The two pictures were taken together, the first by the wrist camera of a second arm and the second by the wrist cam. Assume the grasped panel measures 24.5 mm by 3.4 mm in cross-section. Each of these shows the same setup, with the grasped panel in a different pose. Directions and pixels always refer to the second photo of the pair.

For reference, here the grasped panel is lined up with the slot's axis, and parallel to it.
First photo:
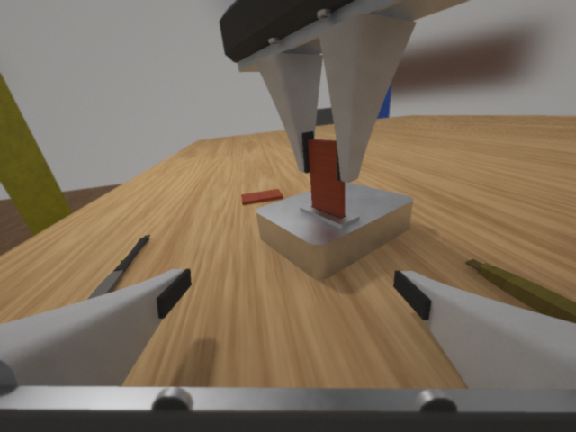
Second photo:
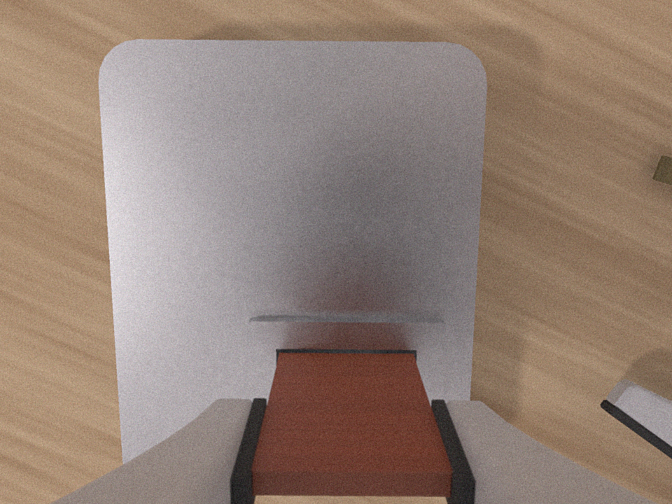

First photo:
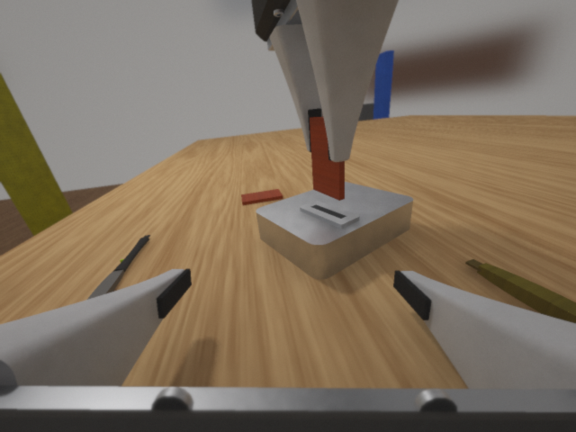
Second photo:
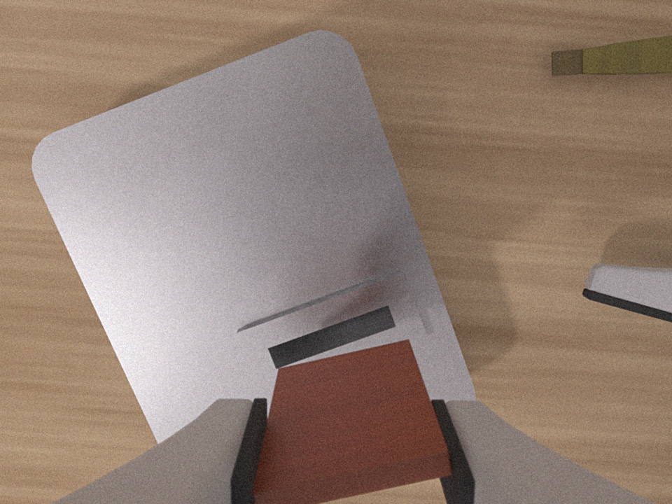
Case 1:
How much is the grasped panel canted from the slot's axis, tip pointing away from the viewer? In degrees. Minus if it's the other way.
0.0
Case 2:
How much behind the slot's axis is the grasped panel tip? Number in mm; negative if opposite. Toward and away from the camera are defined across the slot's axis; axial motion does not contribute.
0.7
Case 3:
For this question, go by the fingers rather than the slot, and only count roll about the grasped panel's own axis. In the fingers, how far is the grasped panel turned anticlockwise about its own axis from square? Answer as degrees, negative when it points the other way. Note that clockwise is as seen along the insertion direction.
13.7
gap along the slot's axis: 11.6 mm

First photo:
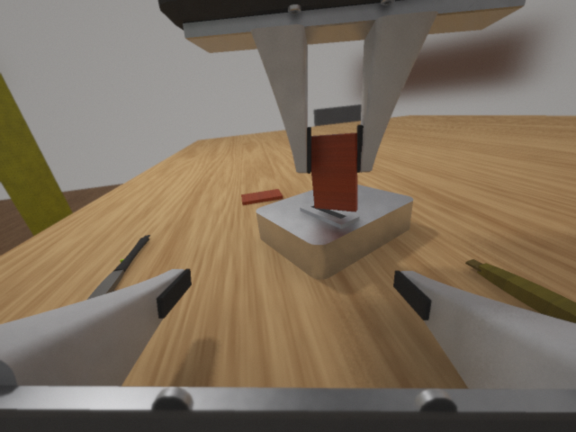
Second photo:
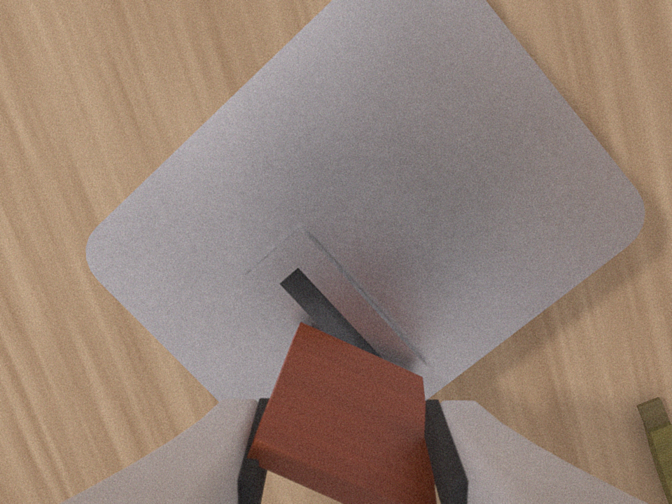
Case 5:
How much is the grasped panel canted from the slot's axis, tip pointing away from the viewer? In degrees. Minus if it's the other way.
-0.3
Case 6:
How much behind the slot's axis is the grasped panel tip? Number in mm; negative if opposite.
4.4
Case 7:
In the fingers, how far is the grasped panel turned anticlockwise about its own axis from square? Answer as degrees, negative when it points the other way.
-23.7
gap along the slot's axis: 3.2 mm

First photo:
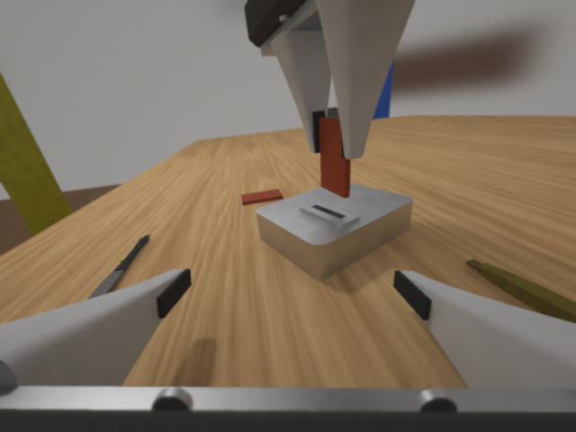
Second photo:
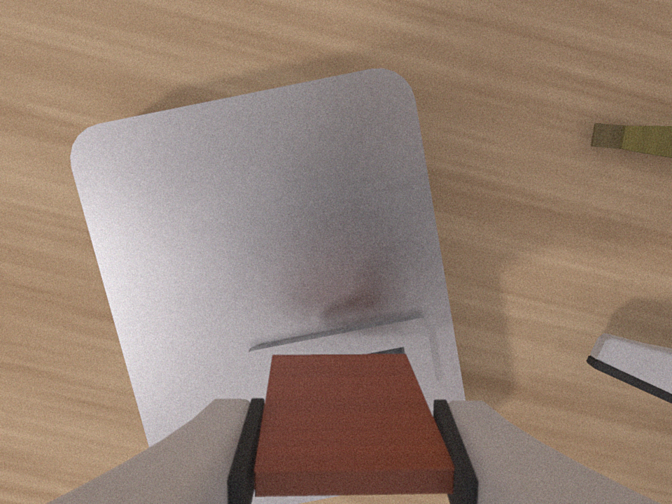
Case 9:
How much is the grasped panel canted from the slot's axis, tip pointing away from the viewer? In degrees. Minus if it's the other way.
0.1
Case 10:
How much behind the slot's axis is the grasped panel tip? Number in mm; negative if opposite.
-5.7
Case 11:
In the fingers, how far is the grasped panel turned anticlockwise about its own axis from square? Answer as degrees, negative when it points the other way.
0.0
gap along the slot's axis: 10.6 mm

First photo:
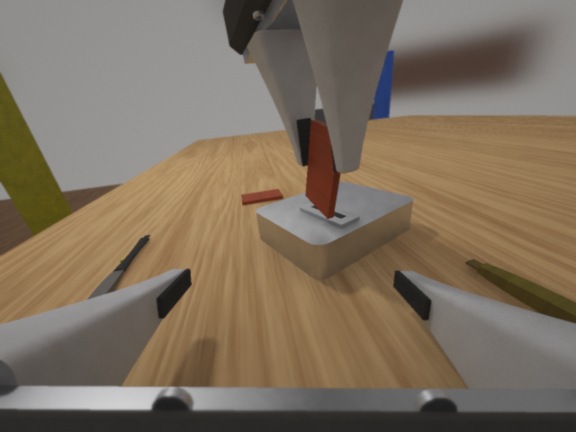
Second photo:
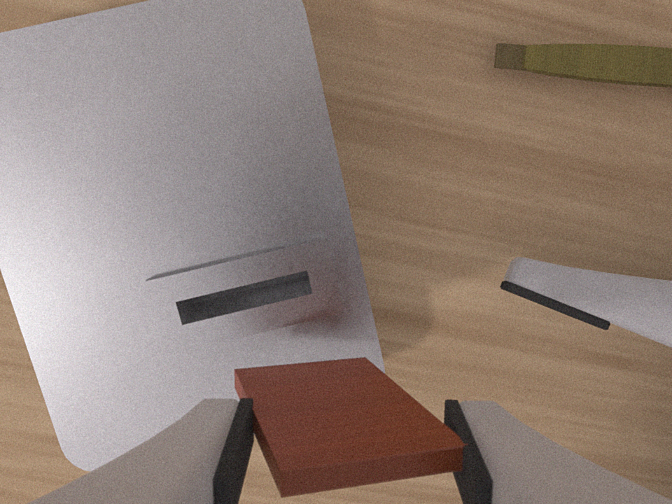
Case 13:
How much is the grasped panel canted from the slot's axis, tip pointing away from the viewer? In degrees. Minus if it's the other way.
3.4
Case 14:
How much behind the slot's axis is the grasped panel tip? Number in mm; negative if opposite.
11.2
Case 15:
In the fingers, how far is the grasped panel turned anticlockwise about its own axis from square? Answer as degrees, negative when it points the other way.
0.6
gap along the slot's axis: 9.6 mm

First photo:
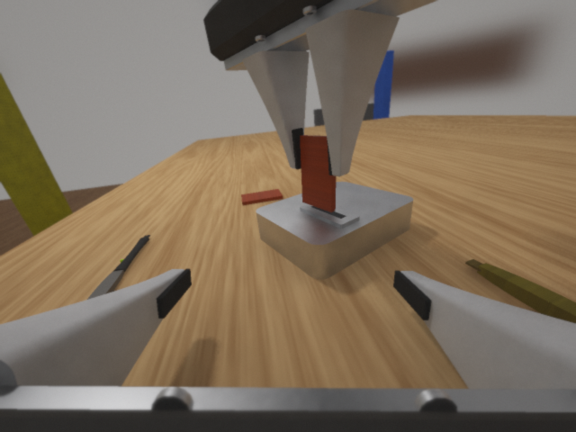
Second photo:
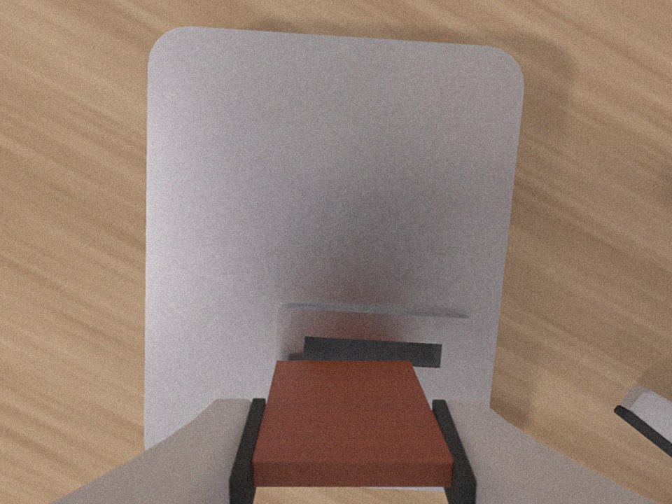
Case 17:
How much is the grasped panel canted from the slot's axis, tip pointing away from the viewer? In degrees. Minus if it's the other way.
2.2
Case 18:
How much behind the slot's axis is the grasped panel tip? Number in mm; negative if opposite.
1.7
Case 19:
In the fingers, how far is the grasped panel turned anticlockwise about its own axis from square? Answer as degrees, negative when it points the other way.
0.0
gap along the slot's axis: 2.5 mm
